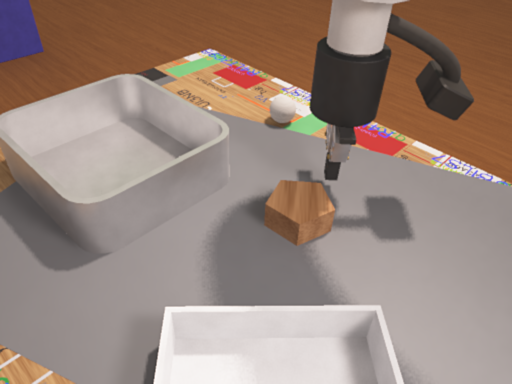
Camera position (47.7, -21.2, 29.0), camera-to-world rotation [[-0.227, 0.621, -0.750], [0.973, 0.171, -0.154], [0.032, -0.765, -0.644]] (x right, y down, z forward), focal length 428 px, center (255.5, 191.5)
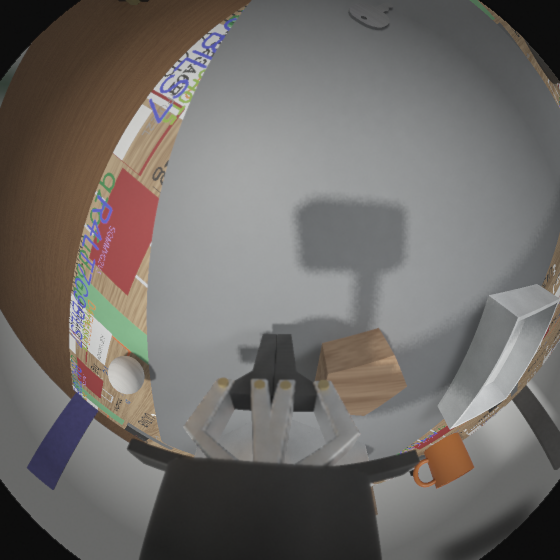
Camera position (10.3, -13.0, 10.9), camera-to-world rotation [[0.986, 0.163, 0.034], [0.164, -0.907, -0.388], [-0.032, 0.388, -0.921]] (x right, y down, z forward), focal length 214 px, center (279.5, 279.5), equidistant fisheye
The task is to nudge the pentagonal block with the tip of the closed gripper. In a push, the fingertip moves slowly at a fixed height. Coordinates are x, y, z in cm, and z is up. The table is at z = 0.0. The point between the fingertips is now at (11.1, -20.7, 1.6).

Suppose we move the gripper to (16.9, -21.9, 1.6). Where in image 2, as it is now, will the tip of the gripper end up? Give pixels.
(364, 365)

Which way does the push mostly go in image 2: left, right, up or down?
right

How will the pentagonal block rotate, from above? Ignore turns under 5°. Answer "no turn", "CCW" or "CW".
CW
